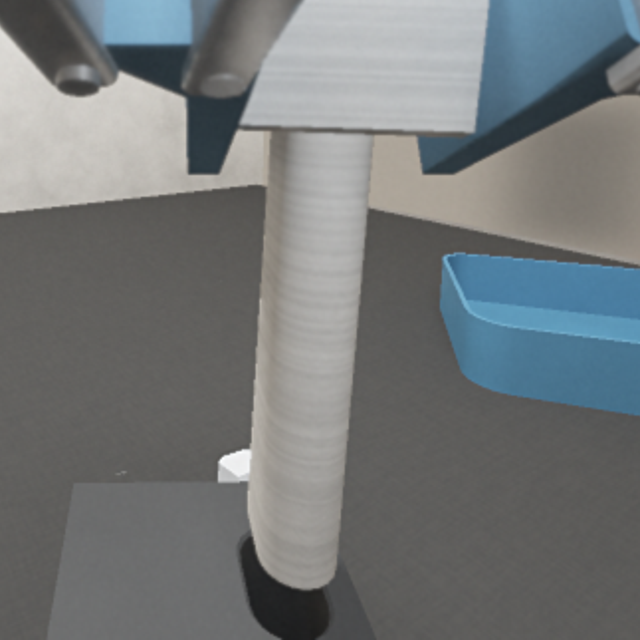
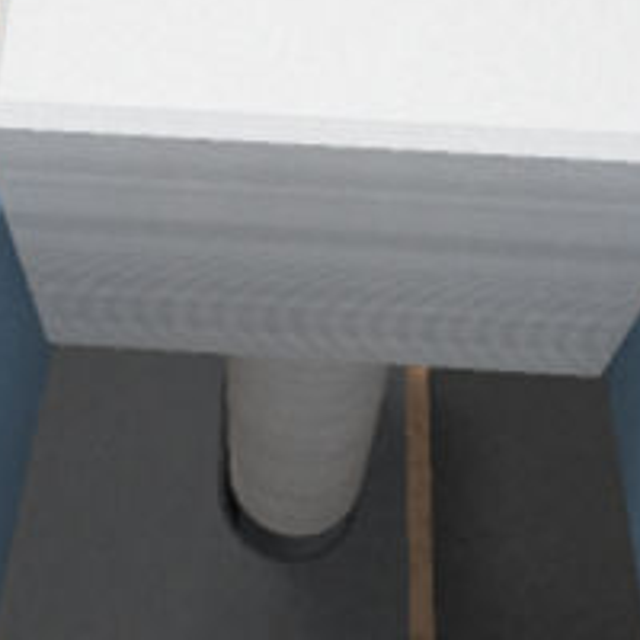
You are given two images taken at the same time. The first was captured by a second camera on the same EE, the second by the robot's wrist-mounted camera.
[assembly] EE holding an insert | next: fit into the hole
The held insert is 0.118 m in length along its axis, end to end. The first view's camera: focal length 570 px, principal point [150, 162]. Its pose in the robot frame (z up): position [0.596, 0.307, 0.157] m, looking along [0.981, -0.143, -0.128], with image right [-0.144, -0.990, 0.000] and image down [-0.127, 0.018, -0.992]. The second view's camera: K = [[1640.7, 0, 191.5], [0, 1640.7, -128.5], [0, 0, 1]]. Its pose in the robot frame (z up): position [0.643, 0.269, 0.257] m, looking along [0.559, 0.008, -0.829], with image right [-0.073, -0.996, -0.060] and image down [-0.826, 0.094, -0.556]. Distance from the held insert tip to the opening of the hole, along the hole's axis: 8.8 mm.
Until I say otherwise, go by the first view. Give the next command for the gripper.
Move the insert 0.9 mm left. Then push it straight in.
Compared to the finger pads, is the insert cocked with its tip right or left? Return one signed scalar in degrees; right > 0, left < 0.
-1.9
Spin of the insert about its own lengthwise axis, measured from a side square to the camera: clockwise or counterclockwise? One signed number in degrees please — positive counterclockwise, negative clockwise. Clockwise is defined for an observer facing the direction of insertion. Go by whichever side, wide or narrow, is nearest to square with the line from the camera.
+16.6
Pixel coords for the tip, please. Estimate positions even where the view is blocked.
[288, 537]
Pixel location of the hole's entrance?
[282, 577]
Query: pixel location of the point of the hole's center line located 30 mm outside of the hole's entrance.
[286, 438]
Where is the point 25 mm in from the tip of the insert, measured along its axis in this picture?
[297, 421]
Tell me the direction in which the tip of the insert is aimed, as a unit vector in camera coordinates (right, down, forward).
[-0.03, 0.99, 0.14]
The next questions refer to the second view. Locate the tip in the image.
[297, 418]
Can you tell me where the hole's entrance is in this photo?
[289, 439]
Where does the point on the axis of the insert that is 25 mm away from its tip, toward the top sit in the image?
[304, 352]
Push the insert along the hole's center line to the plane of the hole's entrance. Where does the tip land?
[298, 439]
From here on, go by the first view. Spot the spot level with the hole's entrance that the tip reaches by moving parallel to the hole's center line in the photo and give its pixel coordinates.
[287, 577]
